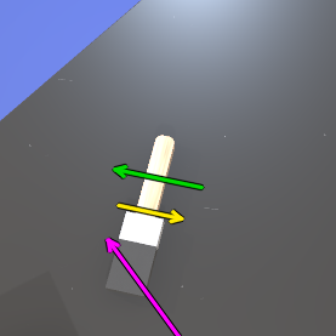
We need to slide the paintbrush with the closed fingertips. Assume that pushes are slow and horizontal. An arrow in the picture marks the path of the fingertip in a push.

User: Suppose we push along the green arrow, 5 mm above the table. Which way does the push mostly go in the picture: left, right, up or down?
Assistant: left

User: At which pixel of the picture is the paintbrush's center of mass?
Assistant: [144, 221]

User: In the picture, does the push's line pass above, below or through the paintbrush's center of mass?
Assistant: Above it

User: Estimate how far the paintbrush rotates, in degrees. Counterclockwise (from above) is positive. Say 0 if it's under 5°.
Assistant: 35
